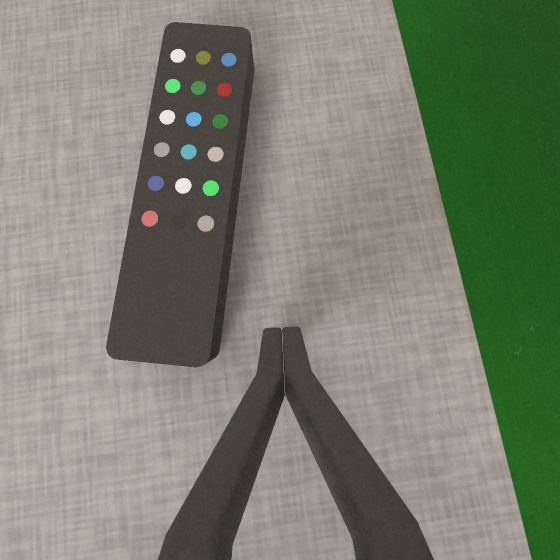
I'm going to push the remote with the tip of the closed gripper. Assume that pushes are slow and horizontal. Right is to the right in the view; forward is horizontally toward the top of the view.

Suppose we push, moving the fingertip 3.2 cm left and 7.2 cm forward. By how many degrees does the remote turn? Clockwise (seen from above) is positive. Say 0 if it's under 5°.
0

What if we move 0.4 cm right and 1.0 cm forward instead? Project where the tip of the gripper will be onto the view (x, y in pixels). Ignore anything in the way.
(290, 319)
